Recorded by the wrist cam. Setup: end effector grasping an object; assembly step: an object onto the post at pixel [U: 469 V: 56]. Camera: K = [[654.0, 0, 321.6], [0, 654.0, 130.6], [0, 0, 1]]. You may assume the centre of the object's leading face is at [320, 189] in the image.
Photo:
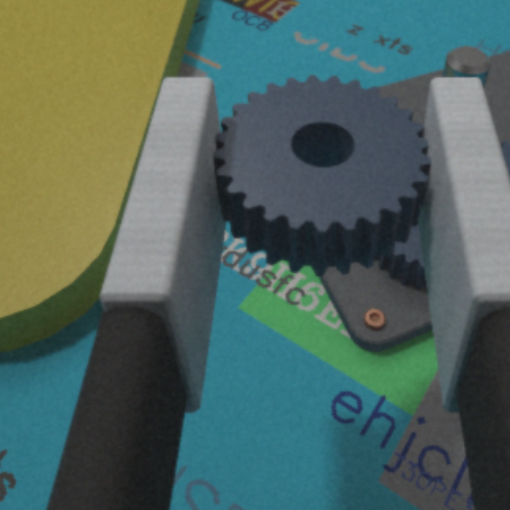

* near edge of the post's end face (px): [468, 66]
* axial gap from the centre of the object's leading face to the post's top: 2 mm
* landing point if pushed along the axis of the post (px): [320, 197]
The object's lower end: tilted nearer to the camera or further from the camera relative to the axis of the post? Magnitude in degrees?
0.0°
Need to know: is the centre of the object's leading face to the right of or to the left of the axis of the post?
left
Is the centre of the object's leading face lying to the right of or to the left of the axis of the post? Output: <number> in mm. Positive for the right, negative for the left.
-20
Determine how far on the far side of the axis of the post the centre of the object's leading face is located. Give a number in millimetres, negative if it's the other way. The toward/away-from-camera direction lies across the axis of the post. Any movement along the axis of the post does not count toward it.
-40
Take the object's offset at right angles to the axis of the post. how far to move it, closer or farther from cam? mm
farther, 40 mm
